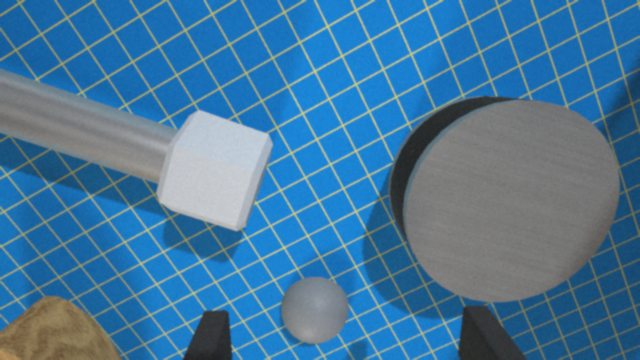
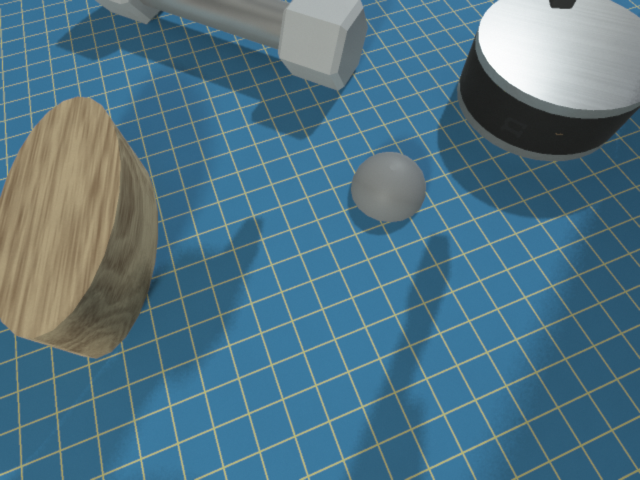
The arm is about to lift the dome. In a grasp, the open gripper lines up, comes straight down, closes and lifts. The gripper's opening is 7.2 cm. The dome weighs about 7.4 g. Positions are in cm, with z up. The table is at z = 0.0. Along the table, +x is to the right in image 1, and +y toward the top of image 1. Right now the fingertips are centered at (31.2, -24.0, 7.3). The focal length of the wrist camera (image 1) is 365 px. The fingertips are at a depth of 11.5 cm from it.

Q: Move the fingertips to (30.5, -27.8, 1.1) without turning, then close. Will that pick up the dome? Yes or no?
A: No
